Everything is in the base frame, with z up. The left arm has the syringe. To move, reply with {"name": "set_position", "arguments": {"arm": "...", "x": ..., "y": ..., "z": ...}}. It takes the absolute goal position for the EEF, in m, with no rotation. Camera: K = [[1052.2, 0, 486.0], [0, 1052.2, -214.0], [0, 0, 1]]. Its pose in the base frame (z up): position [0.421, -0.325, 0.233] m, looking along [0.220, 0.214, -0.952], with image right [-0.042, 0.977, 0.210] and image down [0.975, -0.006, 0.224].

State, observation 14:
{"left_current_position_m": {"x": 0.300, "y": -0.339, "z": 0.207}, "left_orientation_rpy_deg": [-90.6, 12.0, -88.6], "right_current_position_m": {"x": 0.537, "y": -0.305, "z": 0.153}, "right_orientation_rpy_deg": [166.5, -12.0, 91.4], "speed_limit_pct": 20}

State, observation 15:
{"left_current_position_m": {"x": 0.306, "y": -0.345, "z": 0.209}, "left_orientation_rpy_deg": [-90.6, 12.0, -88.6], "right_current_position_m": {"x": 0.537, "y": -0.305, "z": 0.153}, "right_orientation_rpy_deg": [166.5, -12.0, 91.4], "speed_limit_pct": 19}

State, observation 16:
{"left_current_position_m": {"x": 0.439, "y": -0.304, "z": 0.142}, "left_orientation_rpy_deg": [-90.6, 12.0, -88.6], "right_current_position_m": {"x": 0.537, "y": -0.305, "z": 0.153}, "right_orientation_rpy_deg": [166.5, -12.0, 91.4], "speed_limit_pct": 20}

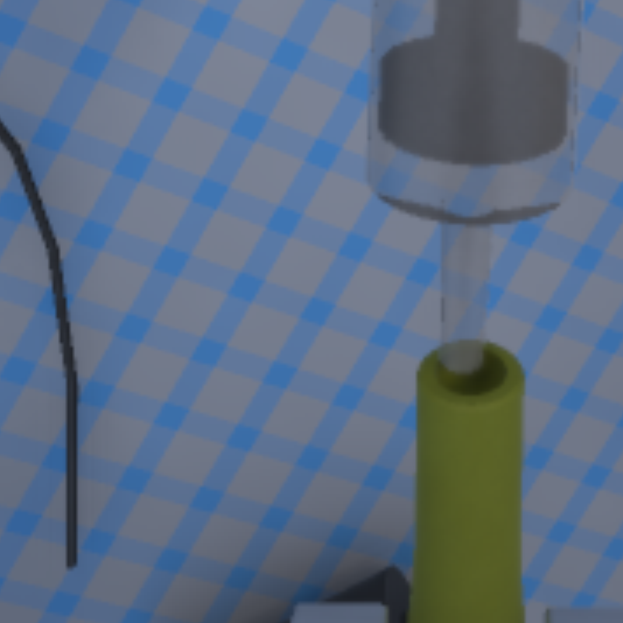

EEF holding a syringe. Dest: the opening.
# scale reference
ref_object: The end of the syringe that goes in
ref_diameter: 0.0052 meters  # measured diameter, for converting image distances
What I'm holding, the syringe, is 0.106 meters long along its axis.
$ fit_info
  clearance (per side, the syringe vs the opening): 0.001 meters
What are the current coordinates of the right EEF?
{"x": 0.537, "y": -0.305, "z": 0.153}
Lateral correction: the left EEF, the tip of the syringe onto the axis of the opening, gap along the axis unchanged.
{"name": "set_position", "arguments": {"arm": "left", "x": 0.439, "y": -0.303, "z": 0.141}}
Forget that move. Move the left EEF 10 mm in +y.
{"name": "set_position", "arguments": {"arm": "left", "x": 0.439, "y": -0.294, "z": 0.142}}
